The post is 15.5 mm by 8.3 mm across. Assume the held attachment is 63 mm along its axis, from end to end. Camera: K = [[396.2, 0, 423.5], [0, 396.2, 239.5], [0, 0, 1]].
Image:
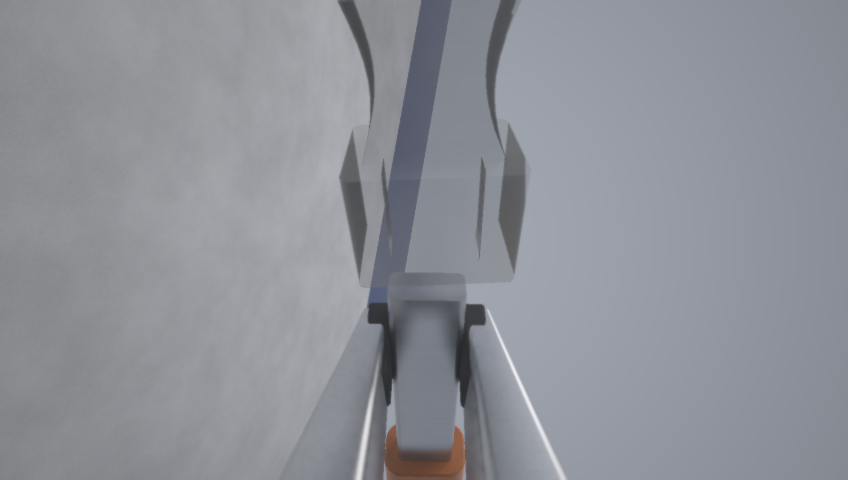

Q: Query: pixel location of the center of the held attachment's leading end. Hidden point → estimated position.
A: (434, 249)
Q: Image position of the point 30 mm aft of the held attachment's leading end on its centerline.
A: (431, 80)
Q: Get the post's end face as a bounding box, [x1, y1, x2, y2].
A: [386, 272, 467, 301]
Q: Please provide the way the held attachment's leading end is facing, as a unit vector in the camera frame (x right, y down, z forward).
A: [0.03, 0.77, 0.63]
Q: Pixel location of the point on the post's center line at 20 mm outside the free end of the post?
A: (428, 198)
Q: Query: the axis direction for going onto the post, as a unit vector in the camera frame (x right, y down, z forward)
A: [0.00, 0.81, 0.58]
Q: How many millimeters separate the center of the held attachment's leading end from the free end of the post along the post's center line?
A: 10 mm
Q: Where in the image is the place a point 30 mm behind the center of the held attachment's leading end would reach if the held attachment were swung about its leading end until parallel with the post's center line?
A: (439, 76)
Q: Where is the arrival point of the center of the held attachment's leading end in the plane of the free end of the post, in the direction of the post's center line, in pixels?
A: (433, 290)
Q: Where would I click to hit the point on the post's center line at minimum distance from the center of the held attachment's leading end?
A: (427, 245)
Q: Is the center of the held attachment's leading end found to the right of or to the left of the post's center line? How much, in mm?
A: Right, 1 mm
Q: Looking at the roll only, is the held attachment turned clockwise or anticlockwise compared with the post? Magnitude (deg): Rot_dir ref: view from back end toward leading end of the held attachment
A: Anticlockwise, 2 deg
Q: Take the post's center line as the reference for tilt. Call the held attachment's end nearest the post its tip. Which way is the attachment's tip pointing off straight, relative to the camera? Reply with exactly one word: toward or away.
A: away
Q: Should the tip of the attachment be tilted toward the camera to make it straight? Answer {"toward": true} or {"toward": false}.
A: {"toward": true}
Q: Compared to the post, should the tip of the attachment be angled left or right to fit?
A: Left.
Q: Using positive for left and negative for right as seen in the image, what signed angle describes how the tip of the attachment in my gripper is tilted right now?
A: -2°
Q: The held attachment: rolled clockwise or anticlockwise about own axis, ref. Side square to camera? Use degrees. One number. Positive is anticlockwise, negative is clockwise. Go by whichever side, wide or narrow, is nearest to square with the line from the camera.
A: 2
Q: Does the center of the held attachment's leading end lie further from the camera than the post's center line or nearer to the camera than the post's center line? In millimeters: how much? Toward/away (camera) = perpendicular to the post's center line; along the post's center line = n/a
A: Nearer, 1 mm
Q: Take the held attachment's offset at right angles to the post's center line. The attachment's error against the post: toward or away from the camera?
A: Toward
